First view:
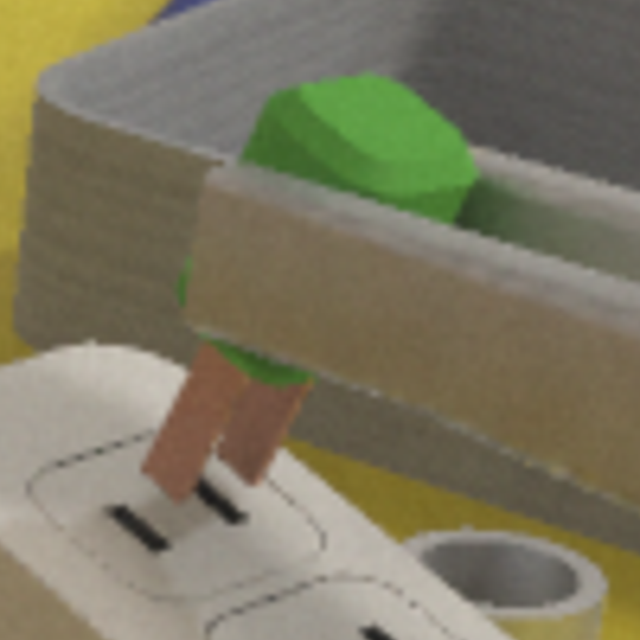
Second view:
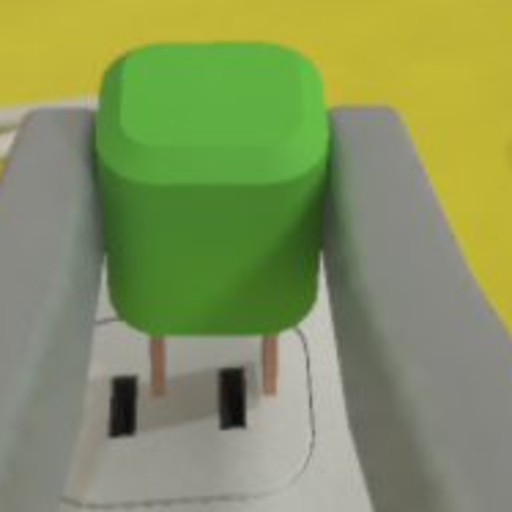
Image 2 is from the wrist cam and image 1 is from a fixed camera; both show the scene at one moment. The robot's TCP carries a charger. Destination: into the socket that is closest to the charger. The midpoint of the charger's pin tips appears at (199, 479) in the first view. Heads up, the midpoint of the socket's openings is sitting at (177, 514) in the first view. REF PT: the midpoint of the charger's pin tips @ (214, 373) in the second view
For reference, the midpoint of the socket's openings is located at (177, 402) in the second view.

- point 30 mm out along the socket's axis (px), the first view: (269, 284)
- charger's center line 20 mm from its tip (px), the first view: (276, 327)
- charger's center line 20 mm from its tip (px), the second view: (213, 263)
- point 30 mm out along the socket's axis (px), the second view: (140, 228)
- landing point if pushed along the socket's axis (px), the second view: (216, 384)
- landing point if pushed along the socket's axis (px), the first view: (193, 495)
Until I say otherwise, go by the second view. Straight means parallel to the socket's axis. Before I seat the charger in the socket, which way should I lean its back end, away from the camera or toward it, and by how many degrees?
Away from the camera, by 3 degrees.
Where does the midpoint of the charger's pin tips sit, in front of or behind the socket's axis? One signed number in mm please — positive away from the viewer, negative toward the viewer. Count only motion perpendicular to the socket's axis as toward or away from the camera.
1
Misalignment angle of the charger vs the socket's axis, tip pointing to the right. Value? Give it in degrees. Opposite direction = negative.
-6
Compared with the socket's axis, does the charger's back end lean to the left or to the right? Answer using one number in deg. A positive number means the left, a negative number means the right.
-6
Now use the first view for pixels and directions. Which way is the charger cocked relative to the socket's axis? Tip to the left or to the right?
left
